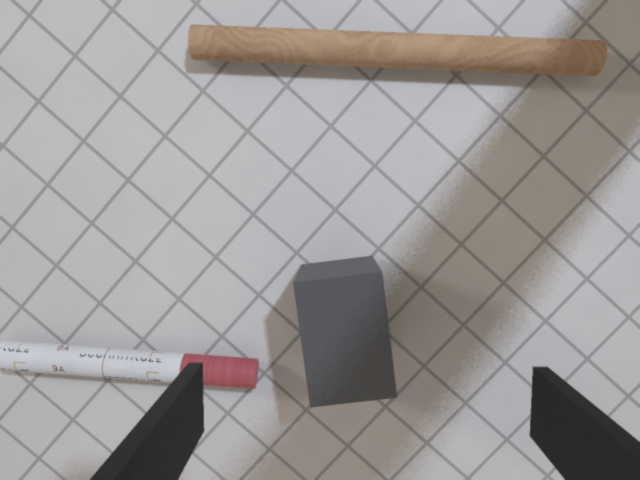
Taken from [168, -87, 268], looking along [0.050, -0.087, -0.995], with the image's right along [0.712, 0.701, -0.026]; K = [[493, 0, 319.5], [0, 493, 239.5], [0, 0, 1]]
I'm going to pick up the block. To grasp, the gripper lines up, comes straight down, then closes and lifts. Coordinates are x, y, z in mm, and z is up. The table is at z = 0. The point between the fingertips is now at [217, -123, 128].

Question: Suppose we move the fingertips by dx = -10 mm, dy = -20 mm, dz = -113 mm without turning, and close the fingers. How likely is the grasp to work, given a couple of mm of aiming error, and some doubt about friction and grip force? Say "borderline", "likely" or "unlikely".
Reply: likely

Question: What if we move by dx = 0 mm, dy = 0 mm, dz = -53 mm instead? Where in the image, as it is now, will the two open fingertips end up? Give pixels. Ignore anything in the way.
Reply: [238, 342] and [477, 344]

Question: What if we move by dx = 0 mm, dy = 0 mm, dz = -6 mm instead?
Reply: [208, 388] and [522, 392]

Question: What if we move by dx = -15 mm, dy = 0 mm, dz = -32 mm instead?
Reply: [197, 332] and [465, 334]

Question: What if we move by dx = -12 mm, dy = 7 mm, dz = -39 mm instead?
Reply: [219, 318] and [478, 321]

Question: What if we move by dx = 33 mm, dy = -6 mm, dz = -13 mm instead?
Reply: [275, 460] and [571, 465]

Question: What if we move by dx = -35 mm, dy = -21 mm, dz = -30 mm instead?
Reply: [114, 334] and [383, 337]

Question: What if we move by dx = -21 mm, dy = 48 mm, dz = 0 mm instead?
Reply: [262, 232] and [602, 234]

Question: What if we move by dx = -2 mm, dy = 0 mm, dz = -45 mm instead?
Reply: [230, 345] and [480, 347]
